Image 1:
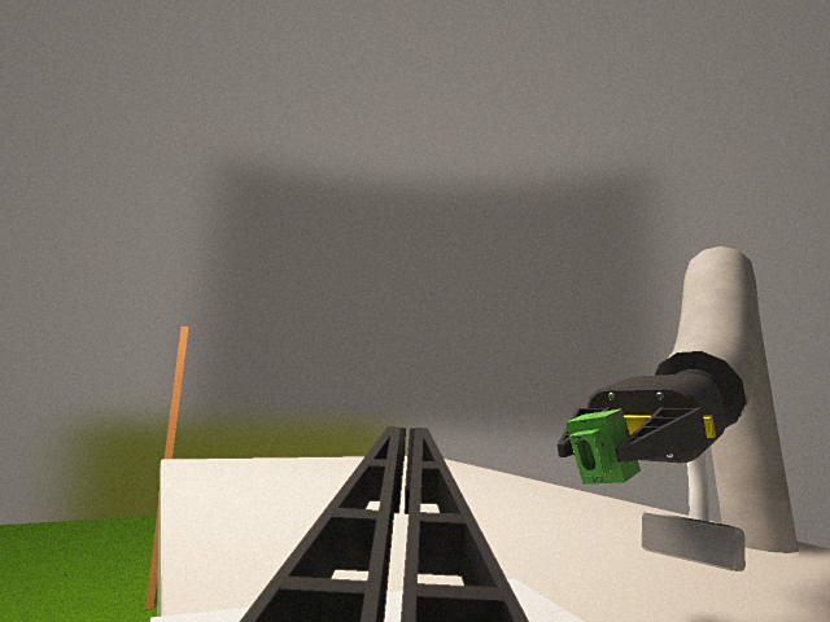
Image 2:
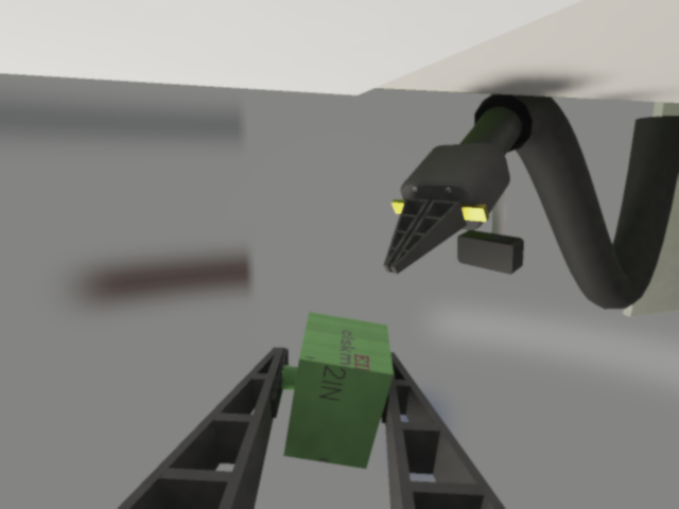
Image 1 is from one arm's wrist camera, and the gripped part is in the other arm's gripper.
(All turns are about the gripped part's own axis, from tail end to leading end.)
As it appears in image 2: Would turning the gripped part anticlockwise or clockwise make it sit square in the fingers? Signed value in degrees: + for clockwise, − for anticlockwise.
-8.6
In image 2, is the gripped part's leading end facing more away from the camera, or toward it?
Away
